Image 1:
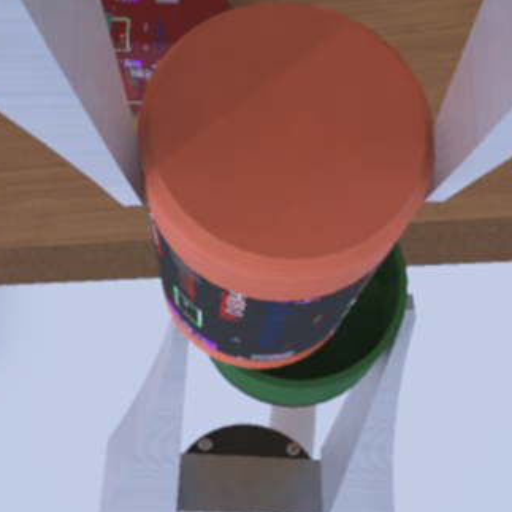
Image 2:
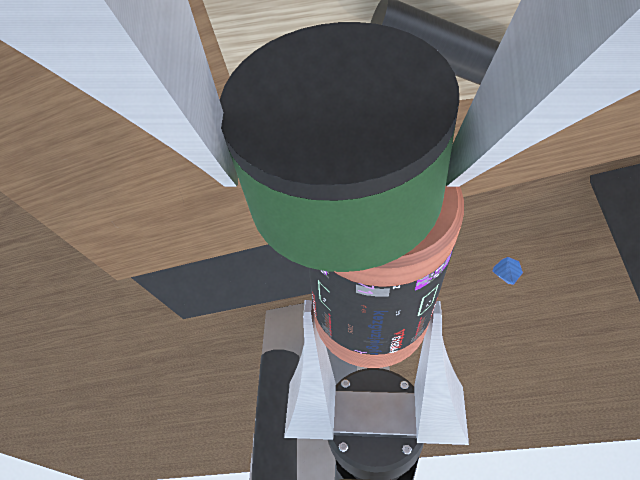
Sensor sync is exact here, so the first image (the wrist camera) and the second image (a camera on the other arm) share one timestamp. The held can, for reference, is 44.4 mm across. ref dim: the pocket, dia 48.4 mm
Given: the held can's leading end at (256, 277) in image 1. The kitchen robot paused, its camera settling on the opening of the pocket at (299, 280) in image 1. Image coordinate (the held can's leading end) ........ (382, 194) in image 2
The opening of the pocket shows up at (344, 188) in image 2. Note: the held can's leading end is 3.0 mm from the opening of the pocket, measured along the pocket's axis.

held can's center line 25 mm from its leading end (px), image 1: (264, 241)
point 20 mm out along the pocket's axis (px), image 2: (348, 231)
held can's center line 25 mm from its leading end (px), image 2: (377, 245)
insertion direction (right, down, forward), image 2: [-0.10, -0.56, -0.82]
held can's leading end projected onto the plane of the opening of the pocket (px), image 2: (382, 187)
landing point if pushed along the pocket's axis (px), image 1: (256, 280)
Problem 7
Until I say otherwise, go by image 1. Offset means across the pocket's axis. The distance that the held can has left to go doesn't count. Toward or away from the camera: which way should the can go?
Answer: Away from the camera
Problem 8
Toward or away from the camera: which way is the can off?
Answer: Toward the camera
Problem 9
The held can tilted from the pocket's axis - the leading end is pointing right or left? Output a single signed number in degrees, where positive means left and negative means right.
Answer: 3
